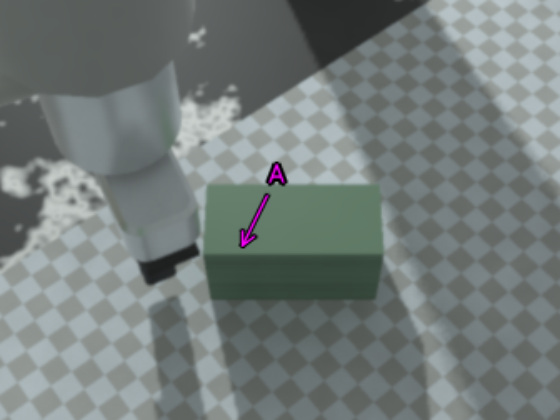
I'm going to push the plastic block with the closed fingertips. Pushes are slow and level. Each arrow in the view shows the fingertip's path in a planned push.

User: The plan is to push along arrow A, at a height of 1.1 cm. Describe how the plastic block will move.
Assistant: It slides, and turns counterclockwise by about 30° (seen from above).

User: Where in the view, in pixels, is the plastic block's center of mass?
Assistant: (293, 243)

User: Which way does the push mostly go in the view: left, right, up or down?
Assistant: down
